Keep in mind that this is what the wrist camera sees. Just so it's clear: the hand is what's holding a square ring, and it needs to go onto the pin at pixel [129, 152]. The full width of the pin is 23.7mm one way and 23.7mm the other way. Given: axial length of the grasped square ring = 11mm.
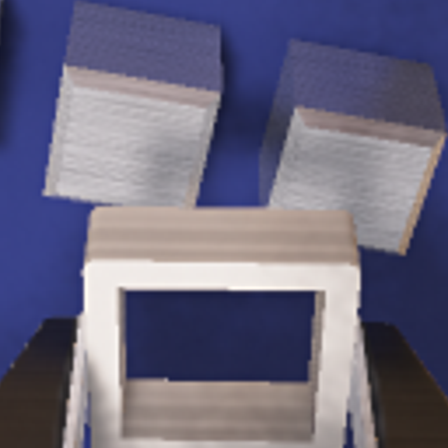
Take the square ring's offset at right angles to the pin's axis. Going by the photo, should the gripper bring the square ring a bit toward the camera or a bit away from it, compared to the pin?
A bit away from the camera, 3 mm.
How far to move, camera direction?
3 mm away from the camera.
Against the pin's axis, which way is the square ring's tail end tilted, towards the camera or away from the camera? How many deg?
0.0°
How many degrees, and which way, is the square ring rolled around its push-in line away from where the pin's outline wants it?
10.3° counterclockwise.
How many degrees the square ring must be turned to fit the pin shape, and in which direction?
10.3° clockwise
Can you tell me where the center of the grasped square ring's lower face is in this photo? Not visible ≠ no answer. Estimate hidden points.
(219, 310)
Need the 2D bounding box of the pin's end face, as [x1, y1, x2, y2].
[56, 85, 205, 215]
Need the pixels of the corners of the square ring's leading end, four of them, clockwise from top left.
(89, 204), (354, 208), (335, 405), (97, 401)
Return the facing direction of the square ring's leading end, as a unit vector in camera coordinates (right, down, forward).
[0.01, -0.61, 0.80]
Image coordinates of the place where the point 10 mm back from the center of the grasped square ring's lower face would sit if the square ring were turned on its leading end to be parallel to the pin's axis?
(219, 361)
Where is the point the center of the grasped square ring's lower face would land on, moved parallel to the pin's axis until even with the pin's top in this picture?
(219, 139)
